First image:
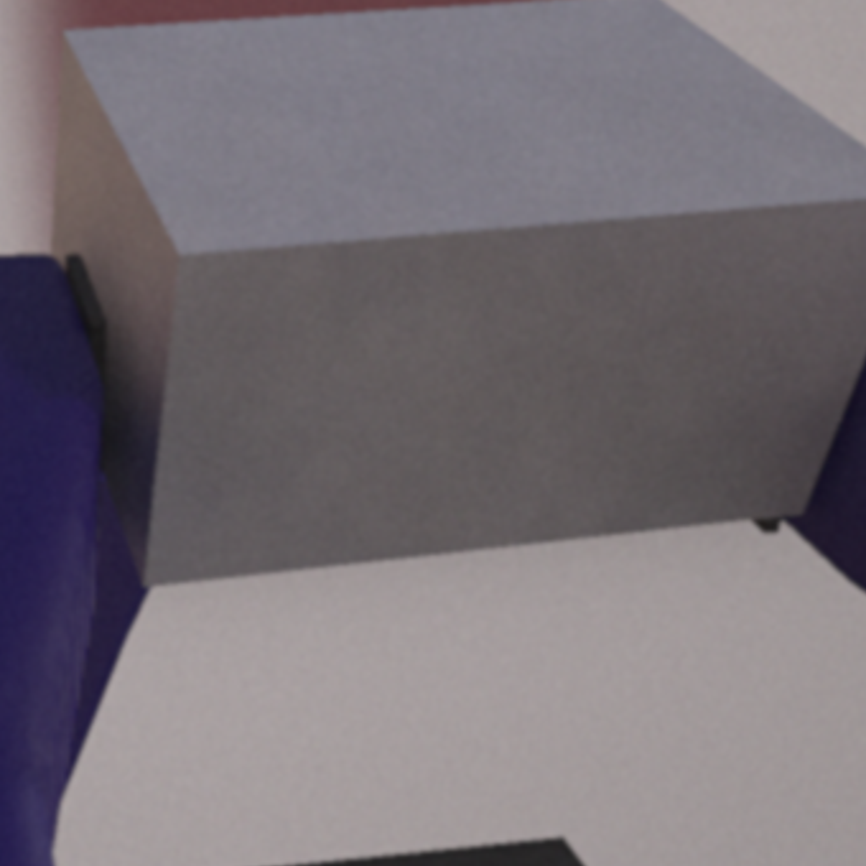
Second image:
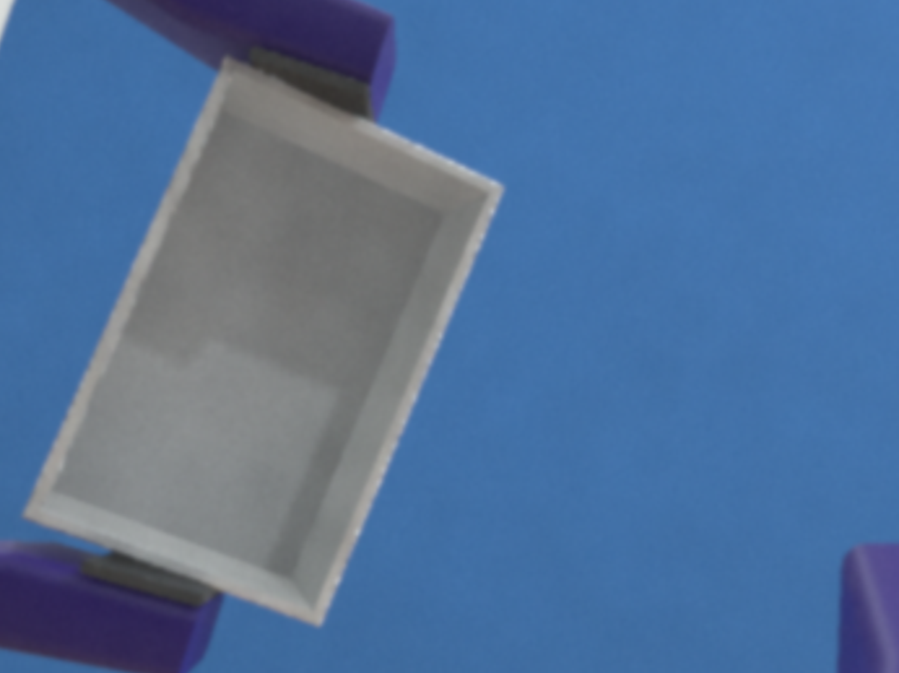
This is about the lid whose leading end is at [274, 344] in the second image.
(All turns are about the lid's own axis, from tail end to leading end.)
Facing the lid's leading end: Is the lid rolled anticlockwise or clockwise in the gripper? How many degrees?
clockwise, 5°
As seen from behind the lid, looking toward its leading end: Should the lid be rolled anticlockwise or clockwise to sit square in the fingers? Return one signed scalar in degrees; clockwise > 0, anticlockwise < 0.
5
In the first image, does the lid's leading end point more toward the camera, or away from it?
away
